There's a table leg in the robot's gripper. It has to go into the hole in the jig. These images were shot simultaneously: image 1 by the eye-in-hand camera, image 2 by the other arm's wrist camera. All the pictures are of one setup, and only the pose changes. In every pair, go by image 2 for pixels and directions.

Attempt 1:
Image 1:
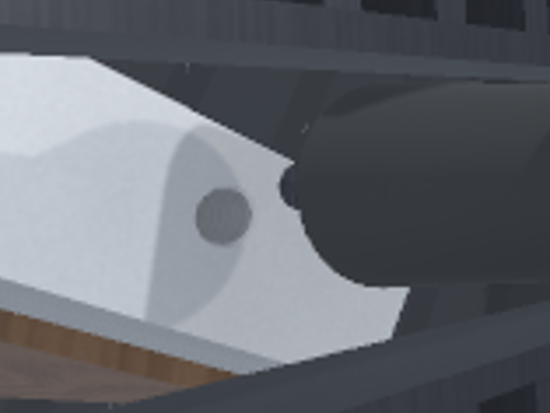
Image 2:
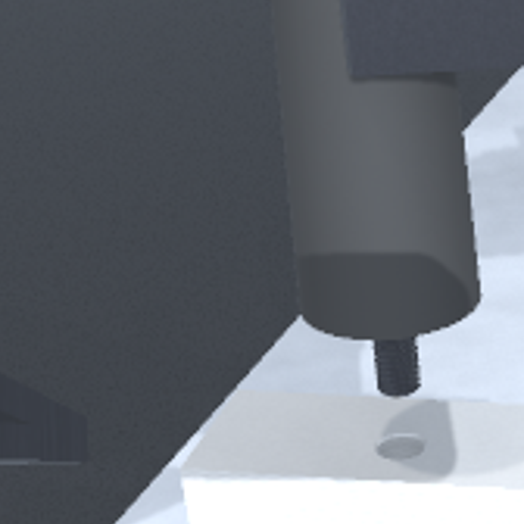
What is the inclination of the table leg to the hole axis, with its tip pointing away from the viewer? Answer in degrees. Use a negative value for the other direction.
0
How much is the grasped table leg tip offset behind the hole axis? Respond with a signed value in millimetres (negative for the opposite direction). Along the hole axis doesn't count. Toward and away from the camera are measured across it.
-3.6
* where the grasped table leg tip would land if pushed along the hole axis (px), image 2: (406, 458)

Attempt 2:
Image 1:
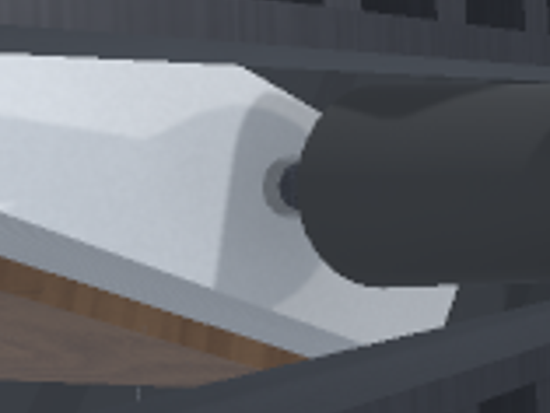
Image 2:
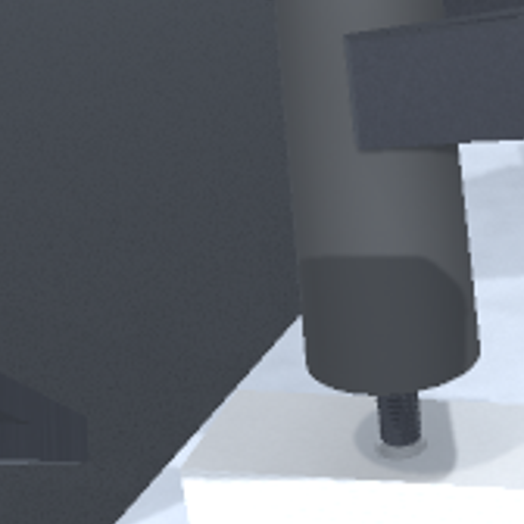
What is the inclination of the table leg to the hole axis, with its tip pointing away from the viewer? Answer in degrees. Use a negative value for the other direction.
0
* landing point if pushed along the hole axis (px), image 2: (402, 446)

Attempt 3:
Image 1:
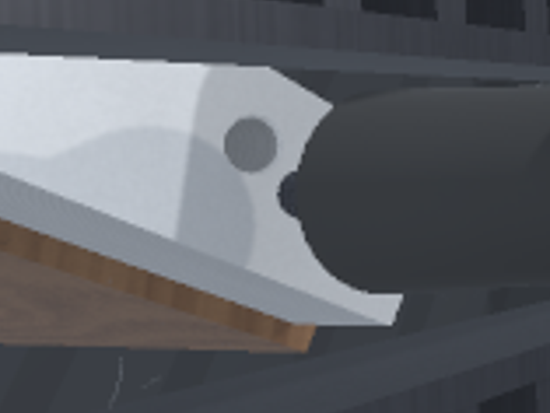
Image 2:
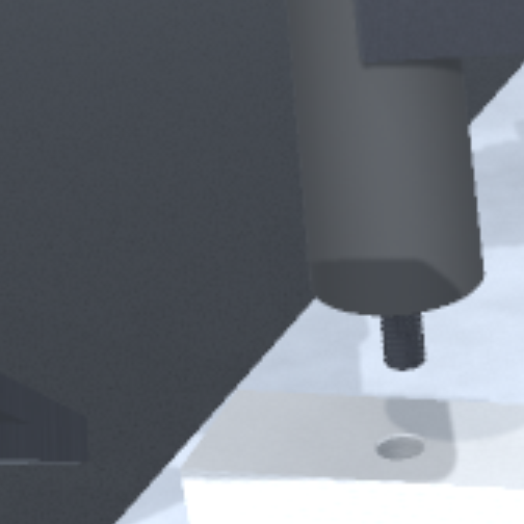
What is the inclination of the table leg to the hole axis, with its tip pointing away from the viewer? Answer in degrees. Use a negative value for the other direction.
1
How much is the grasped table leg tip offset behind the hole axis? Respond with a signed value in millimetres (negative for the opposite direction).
6.5
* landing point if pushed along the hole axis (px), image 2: (411, 423)

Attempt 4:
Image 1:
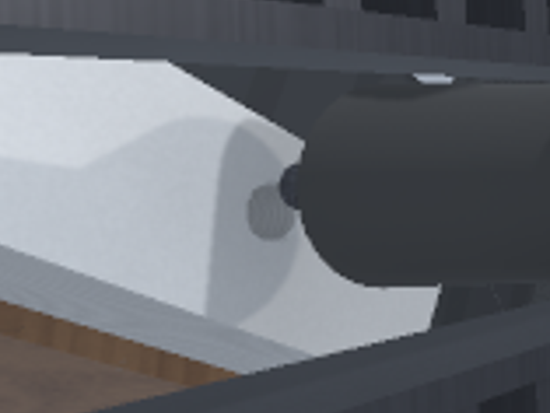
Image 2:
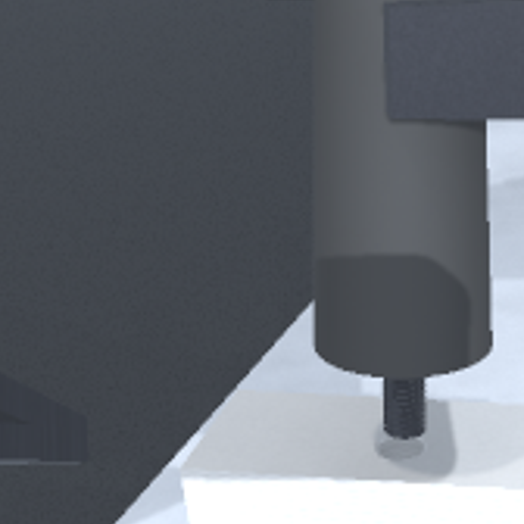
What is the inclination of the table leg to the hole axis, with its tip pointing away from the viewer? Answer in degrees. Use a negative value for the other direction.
-3
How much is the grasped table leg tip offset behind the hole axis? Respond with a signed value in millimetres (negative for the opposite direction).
-2.8
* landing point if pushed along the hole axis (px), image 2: (407, 455)

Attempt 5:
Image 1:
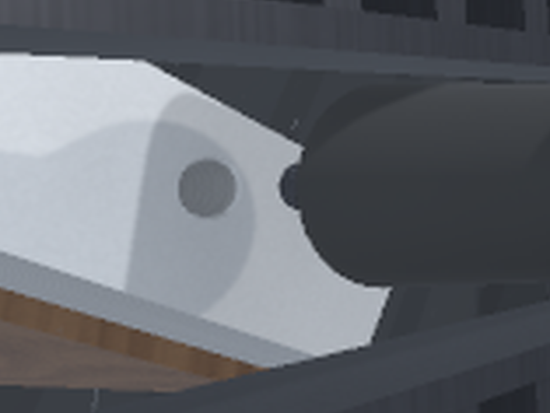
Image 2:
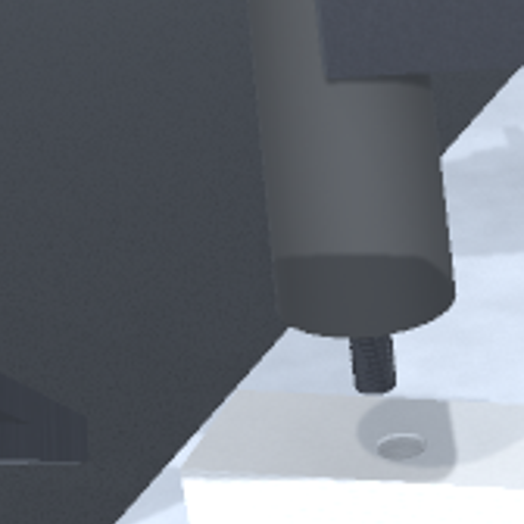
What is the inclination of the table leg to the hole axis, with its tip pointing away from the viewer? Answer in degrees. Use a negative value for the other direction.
0
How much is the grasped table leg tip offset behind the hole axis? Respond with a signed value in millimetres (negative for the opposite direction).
-0.4
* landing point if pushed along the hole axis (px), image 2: (382, 449)

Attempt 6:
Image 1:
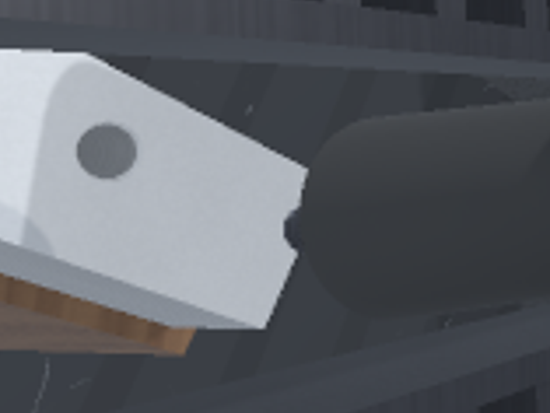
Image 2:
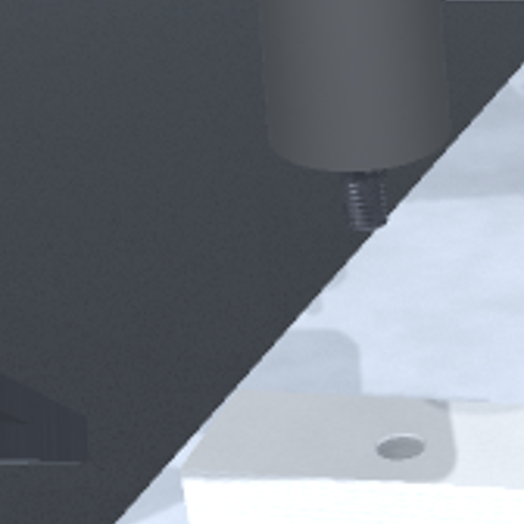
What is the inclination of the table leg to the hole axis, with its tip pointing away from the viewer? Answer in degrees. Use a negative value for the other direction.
6
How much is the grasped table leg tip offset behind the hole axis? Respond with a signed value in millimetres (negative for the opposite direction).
9.8
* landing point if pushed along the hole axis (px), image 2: (386, 414)
